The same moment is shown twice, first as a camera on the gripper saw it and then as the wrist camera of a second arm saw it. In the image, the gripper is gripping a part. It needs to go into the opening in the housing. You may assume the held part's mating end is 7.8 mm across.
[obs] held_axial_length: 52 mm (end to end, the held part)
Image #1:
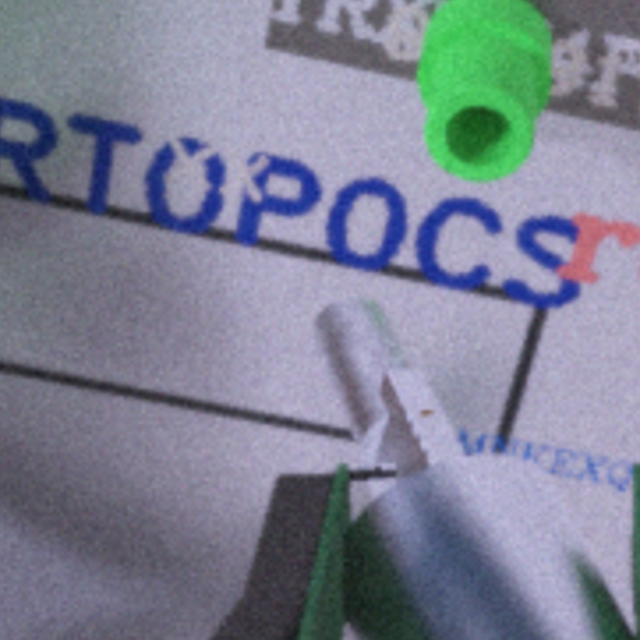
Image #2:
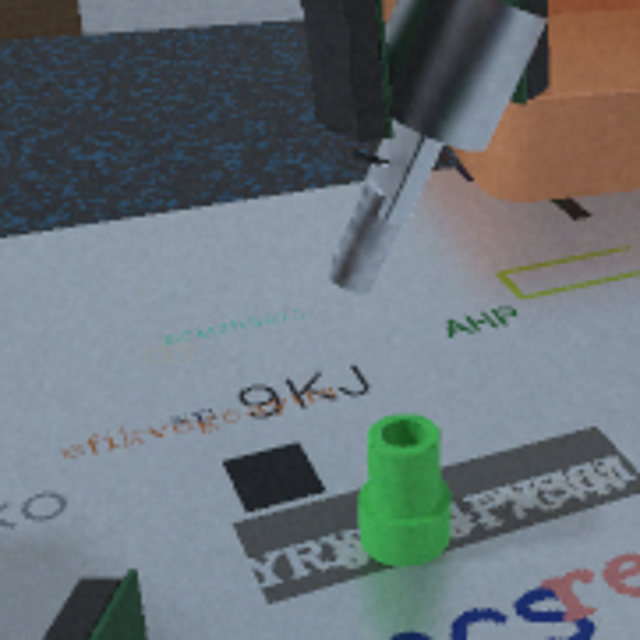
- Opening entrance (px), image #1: (479, 136)
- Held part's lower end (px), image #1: (347, 323)
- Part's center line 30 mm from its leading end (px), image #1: (447, 540)
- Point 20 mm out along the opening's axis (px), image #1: (470, 222)
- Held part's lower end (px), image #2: (348, 282)
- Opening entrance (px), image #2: (404, 433)
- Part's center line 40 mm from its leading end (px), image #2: (450, 58)
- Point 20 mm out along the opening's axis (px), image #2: (402, 341)
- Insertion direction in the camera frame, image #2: [-0.05, 0.85, 0.52]
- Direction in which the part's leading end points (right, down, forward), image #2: [-0.44, 0.84, 0.33]
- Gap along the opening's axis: 36.7 mm
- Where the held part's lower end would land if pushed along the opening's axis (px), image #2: (355, 462)
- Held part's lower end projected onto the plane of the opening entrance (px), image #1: (382, 149)
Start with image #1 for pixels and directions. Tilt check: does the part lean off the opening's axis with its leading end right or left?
Left
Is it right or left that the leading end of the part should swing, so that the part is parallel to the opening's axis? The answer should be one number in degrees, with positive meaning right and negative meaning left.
24.7
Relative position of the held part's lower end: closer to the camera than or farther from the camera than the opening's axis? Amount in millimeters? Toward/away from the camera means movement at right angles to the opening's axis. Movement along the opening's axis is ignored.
Farther, 3.9 mm
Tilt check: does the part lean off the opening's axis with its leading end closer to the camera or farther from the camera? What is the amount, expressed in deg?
Closer, 5.0 degrees
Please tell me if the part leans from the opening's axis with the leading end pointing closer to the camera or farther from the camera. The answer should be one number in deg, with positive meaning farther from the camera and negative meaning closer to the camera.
-5.0
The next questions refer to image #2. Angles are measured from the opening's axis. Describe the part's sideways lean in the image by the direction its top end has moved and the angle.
Right, 24.4°
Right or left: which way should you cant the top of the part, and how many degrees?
Left, 24.4 degrees
